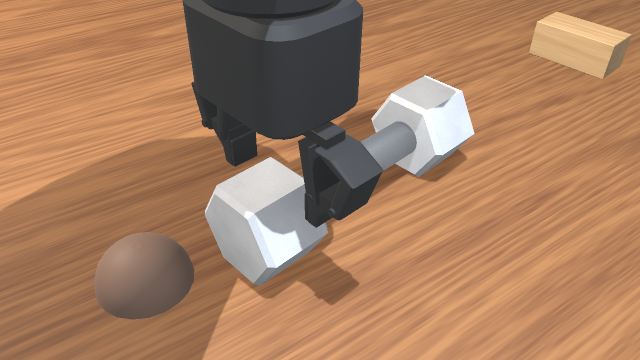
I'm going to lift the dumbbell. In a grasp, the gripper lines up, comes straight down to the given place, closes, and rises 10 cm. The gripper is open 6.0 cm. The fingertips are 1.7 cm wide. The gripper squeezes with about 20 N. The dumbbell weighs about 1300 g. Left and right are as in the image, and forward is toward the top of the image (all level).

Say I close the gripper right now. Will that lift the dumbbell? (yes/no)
no
